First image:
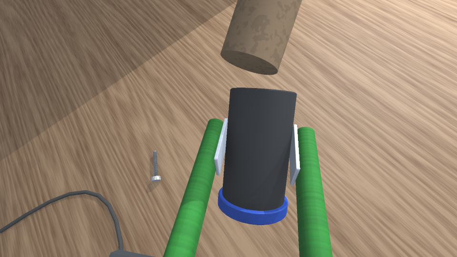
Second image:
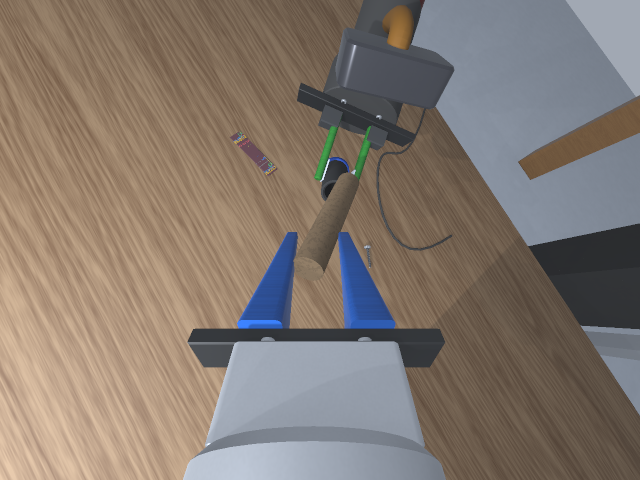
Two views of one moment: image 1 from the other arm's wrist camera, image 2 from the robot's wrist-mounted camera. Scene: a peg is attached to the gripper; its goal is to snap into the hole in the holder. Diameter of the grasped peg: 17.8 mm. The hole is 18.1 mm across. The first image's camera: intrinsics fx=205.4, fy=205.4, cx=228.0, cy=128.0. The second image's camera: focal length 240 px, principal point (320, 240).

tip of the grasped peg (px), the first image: (248, 63)
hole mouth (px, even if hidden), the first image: (262, 90)
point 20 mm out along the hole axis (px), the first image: (268, 35)
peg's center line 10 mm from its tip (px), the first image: (259, 31)
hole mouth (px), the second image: (334, 193)
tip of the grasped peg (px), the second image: (348, 182)
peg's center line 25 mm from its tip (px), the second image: (340, 198)
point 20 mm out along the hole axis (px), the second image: (334, 205)
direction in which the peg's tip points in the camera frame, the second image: [0.31, -0.64, 0.71]
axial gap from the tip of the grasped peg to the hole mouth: 7 mm
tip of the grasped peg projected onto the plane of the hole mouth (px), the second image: (348, 179)
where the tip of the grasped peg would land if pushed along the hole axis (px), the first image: (246, 86)
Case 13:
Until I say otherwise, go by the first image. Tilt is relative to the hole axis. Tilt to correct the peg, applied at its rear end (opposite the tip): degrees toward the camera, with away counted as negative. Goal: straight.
5°
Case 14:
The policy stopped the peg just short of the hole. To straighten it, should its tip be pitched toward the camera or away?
Its tip should be pitched away from the camera.
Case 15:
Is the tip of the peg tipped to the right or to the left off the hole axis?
left
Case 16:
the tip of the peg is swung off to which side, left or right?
left
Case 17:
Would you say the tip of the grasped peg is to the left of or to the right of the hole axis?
left
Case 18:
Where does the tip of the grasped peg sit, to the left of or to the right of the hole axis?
left
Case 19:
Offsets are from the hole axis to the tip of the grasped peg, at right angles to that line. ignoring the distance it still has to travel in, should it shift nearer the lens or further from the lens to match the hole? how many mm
further from the lens, 16 mm
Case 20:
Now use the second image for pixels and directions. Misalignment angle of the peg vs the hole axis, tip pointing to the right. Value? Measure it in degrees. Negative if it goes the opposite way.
+14
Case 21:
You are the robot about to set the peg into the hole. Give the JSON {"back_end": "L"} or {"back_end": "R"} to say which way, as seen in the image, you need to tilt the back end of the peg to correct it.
{"back_end": "R"}
